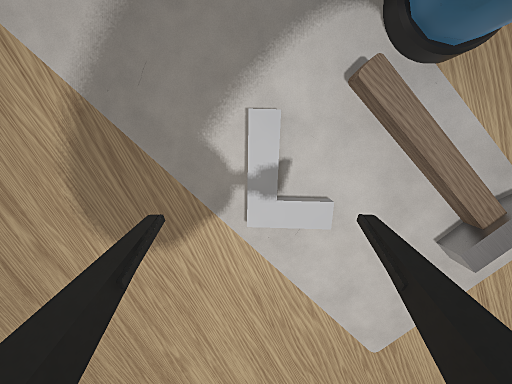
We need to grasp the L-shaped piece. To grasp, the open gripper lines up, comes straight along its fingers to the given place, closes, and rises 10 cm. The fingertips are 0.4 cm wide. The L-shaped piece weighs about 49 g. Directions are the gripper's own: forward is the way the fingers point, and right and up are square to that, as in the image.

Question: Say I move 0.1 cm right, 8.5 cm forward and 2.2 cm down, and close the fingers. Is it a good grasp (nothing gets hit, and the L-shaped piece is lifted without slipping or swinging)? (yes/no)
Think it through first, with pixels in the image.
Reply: Open fingertips: [208, 175] and [314, 174]
Their height above the table: 1.1 cm
Way in: clear.
The fingers overlap it by 0.2 cm from their tips.
Width at the pads: 2.7 cm
Once gripped, the pads press on it head-on.
Weight: about 49 g
Center of mass: [276, 185]
The pads can hold that.
Answer: yes
